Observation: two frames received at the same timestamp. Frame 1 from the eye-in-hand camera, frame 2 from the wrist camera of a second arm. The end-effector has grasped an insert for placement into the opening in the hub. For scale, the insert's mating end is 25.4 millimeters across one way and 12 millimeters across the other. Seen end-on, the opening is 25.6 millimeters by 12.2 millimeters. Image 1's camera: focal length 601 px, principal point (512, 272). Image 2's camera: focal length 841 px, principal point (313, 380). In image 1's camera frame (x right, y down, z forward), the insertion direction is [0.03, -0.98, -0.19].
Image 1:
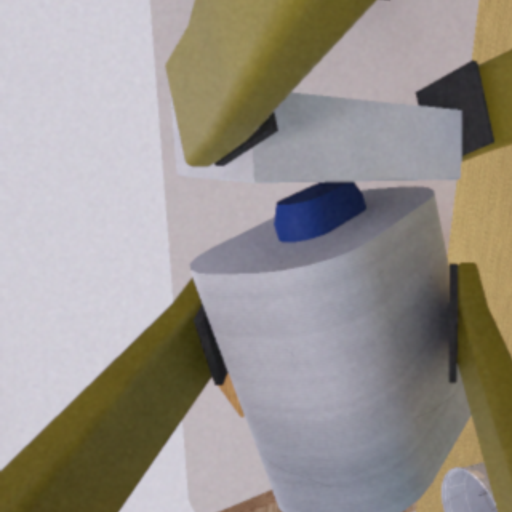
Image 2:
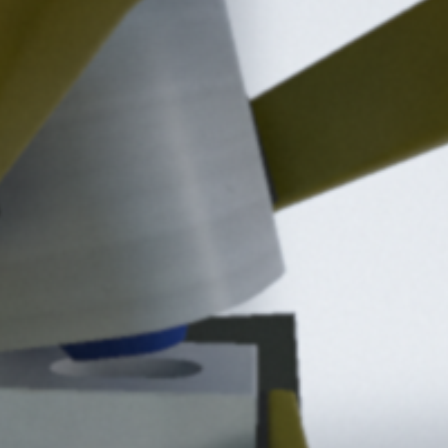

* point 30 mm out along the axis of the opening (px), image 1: (324, 313)
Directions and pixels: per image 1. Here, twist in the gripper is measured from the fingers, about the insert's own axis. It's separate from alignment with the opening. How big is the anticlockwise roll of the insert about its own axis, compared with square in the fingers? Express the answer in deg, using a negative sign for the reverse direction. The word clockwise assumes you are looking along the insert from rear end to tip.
22
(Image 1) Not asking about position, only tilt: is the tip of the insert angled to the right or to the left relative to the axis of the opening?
left
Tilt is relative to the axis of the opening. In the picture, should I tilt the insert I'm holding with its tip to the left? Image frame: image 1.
No
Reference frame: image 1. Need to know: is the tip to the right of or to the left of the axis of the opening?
left
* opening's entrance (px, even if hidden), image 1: (320, 178)
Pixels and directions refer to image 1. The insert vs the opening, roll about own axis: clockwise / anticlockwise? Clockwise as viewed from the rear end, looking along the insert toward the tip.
clockwise
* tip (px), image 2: (127, 348)
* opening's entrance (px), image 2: (127, 367)
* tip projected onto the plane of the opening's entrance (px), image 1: (315, 178)
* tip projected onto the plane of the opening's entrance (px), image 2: (127, 363)
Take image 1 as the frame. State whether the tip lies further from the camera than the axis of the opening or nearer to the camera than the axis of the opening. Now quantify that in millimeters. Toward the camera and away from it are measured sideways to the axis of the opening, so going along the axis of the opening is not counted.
further, 2 mm
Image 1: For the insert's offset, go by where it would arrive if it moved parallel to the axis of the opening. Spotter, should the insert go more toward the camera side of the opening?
Yes
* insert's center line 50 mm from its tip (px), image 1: (369, 384)
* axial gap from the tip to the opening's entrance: 3 mm
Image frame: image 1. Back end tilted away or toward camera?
away
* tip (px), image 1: (316, 190)
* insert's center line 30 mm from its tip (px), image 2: (76, 174)
